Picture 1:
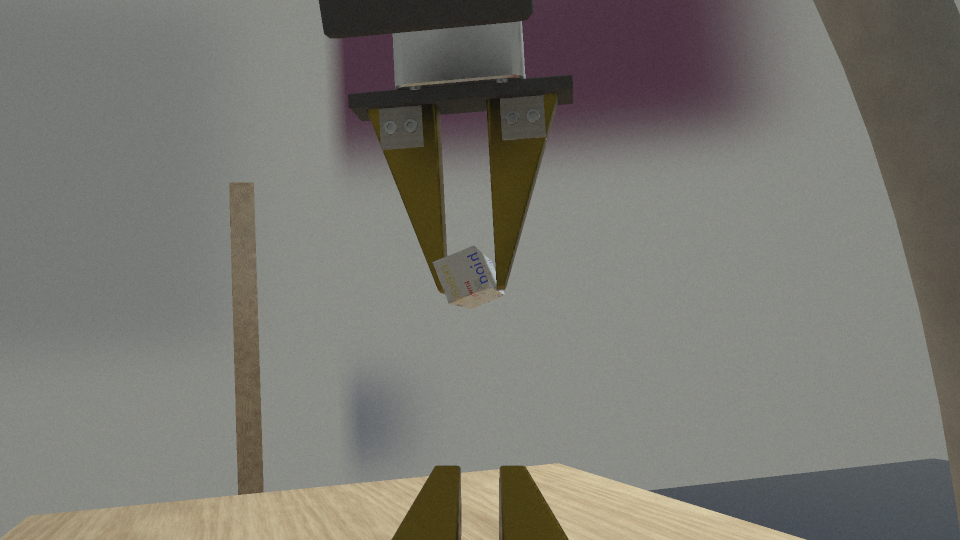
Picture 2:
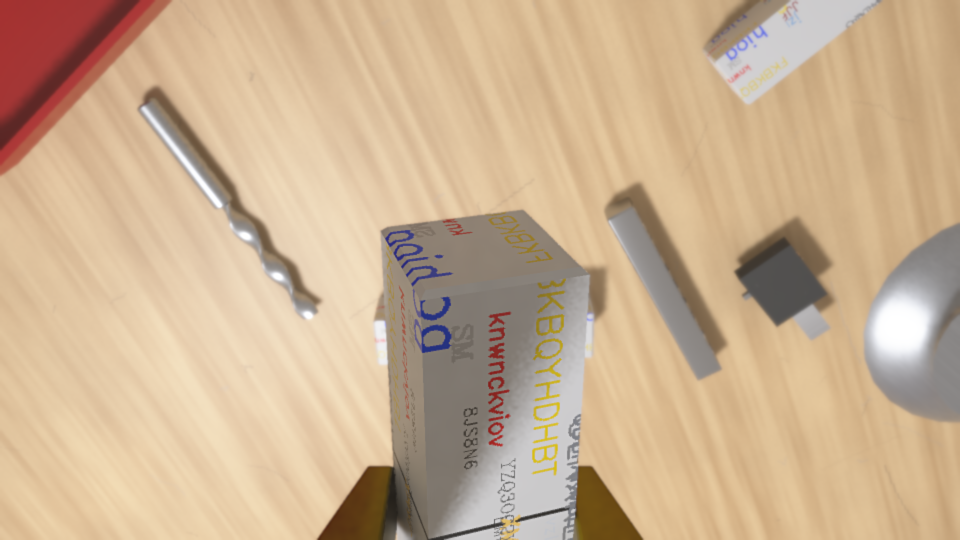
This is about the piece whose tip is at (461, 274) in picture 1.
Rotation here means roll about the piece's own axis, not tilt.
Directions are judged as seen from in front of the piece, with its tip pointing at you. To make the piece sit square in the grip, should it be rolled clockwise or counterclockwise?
clockwise
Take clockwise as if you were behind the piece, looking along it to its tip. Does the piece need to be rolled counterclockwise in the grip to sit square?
yes
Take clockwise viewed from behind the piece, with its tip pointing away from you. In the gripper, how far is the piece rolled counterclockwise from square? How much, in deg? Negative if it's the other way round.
-18
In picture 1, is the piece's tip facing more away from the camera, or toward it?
toward
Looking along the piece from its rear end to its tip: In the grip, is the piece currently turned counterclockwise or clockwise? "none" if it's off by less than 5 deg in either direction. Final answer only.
clockwise
